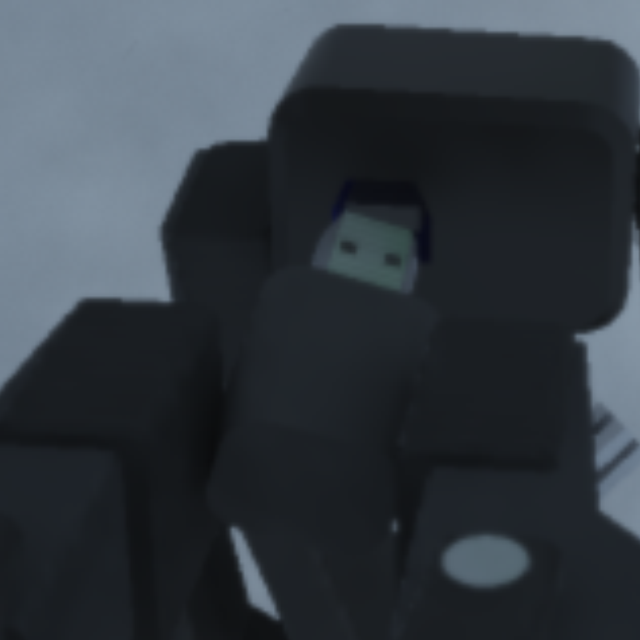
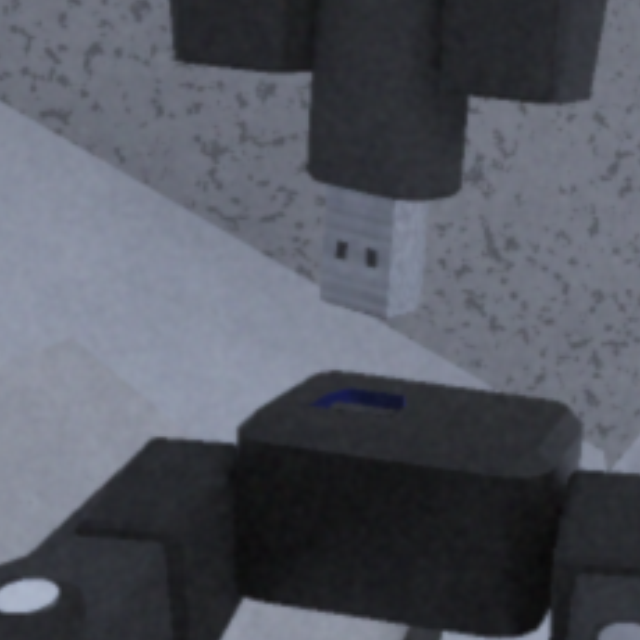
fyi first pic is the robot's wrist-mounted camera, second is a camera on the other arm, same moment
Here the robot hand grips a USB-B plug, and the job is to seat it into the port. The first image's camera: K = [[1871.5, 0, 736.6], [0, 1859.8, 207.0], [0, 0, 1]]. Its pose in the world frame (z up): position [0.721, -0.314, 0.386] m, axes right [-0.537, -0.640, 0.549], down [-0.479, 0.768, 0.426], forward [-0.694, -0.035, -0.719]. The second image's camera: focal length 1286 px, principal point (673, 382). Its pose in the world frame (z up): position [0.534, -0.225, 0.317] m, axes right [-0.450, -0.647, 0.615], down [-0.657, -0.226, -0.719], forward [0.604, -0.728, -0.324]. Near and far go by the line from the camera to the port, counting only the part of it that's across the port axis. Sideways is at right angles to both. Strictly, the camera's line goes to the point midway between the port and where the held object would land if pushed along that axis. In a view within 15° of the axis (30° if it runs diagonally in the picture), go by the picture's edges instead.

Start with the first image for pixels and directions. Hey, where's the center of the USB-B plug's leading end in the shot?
(367, 257)

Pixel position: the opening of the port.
(381, 221)

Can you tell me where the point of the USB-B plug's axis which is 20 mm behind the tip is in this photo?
(331, 391)

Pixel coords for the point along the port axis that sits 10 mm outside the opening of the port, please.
(361, 272)

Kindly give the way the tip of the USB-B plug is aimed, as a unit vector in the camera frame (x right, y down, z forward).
[-0.05, -0.45, 0.89]

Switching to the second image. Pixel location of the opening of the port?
(363, 401)

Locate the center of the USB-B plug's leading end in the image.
(375, 304)

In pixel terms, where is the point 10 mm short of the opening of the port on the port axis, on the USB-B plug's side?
(367, 304)

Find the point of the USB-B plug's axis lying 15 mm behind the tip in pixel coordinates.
(386, 155)

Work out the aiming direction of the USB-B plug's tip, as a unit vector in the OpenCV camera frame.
[-0.14, 0.94, 0.31]

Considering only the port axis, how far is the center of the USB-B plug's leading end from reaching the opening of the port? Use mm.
9.8 mm

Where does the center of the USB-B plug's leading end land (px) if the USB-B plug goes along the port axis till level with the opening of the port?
(371, 398)

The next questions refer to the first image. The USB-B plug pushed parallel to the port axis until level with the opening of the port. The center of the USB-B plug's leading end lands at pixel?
(386, 207)

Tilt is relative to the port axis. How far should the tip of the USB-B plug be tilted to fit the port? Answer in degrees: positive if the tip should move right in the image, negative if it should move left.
+3°

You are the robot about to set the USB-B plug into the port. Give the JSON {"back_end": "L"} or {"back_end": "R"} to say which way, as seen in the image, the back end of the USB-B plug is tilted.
{"back_end": "R"}

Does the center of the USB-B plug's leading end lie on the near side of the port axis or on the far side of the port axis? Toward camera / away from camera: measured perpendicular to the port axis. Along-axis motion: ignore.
Near side

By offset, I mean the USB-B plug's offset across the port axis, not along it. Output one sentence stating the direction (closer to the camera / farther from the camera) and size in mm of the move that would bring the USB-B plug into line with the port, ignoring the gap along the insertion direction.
Move it 1.4 mm farther from the camera.

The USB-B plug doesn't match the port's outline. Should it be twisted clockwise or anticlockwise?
anticlockwise

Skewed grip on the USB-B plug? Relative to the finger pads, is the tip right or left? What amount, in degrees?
2° left

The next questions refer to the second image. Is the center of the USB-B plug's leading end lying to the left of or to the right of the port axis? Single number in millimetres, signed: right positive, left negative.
+0.8

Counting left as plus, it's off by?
-0.8 mm

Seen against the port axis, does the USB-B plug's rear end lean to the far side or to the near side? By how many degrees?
3° to the near side

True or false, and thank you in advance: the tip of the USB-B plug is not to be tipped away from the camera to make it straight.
True
